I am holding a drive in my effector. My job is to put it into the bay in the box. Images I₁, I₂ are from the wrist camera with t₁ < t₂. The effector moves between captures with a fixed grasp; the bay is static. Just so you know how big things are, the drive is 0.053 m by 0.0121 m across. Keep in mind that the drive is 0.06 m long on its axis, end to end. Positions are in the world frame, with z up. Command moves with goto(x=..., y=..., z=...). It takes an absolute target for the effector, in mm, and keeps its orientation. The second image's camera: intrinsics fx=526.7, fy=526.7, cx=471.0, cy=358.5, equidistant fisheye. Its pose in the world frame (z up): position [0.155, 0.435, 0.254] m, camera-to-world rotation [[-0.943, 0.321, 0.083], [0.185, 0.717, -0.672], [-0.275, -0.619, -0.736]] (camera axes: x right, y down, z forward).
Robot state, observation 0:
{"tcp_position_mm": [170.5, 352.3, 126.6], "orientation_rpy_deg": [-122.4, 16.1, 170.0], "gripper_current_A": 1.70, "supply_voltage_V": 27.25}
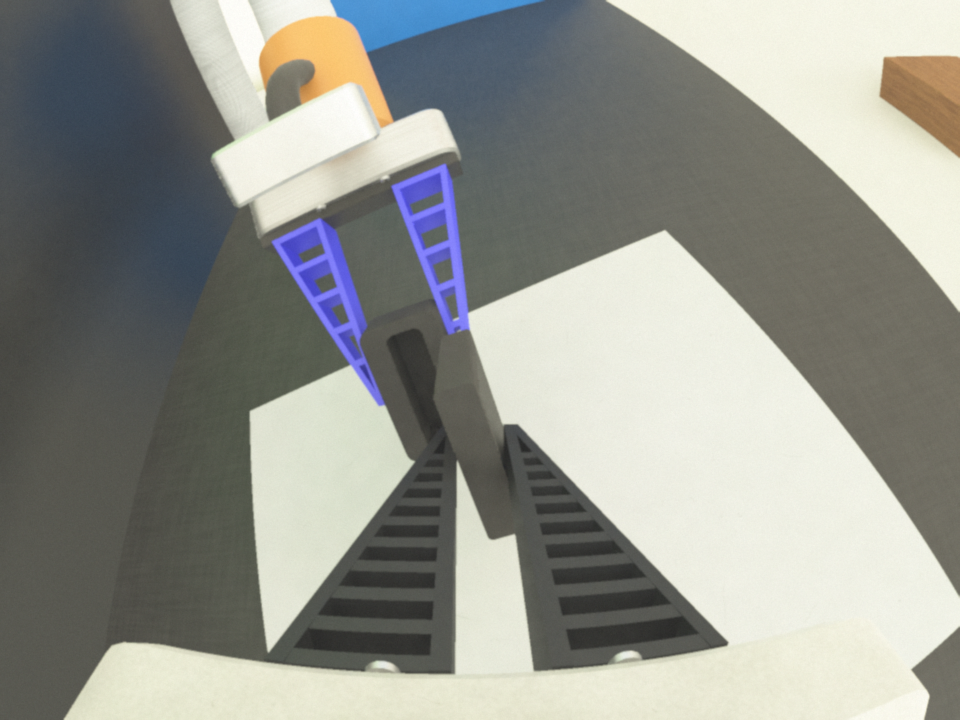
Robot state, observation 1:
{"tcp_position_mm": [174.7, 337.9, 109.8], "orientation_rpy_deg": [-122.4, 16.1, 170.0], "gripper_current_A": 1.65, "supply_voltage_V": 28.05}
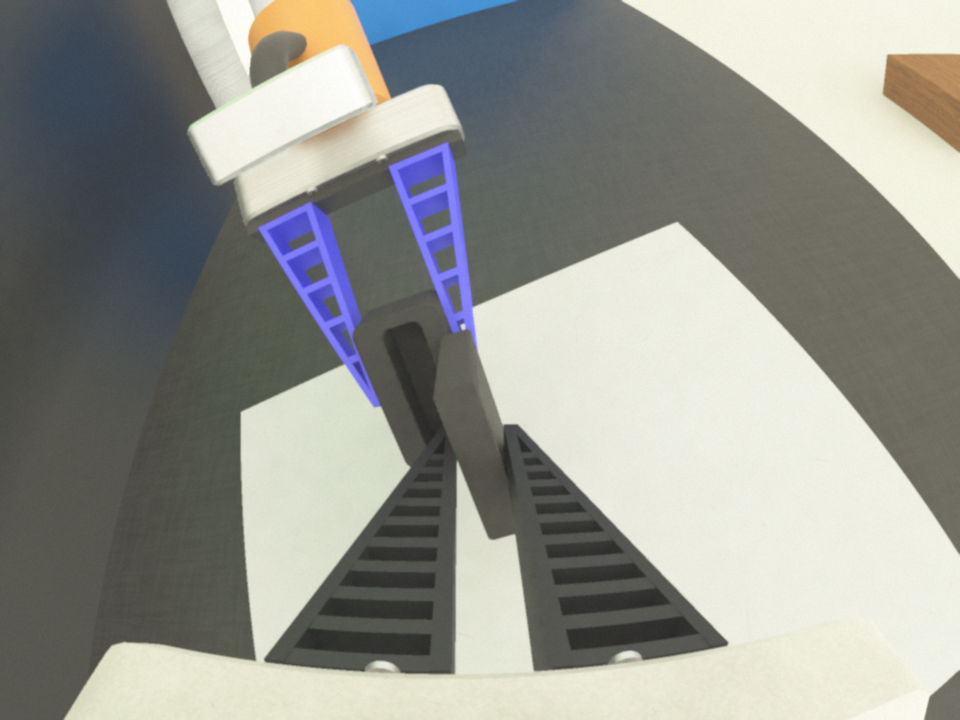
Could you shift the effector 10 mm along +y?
goto(x=174.7, y=347.9, z=109.8)
